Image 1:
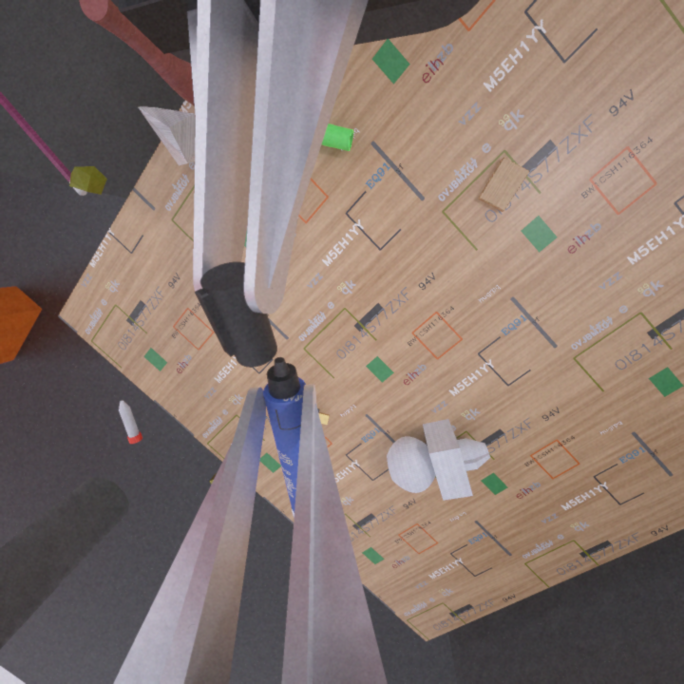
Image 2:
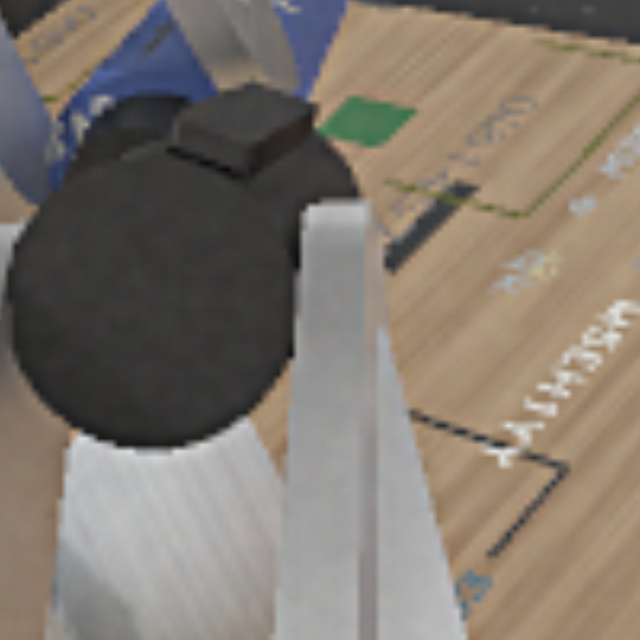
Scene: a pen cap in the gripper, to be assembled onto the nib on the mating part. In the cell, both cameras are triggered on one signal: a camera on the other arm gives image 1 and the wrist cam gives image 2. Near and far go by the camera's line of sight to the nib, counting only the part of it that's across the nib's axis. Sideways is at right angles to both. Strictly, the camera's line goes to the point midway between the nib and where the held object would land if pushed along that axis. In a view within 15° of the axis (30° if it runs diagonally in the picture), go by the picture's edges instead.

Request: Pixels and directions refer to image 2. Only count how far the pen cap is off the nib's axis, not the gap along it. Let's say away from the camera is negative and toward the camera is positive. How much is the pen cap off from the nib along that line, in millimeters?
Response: +5.2 mm
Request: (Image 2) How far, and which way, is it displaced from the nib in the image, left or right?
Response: 8.0 mm right
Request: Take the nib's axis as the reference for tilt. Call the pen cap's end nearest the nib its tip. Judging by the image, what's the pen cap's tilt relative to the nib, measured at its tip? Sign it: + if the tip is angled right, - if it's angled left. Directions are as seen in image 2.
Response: 6°
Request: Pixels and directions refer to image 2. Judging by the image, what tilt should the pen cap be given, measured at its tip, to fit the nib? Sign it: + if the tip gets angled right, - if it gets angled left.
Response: -6°
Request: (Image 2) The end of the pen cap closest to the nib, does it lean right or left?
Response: It leans right.
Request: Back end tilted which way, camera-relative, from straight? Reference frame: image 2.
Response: Toward the camera.
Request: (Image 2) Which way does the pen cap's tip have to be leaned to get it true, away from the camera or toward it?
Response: Toward
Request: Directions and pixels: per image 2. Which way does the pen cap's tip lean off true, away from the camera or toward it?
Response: Away
